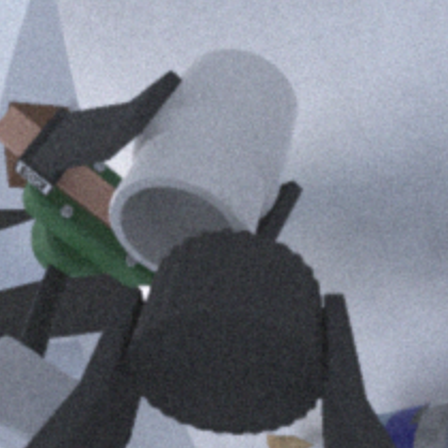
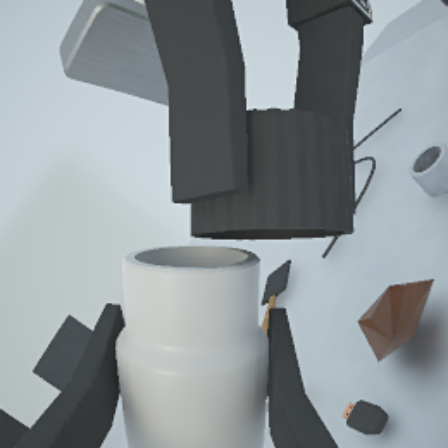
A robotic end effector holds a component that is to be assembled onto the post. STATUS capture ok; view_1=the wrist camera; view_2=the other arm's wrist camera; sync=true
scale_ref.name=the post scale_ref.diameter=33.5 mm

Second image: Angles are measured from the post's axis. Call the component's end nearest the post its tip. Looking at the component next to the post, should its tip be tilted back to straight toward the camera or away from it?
Its tip should be tilted back away from the camera.
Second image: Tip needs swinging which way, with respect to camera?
Away from the camera.
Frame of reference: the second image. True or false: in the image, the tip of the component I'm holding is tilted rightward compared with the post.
True
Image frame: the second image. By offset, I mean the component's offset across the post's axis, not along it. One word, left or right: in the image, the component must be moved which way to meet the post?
left
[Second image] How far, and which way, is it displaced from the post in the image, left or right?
19.5 mm right
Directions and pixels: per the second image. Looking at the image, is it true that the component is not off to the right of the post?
No
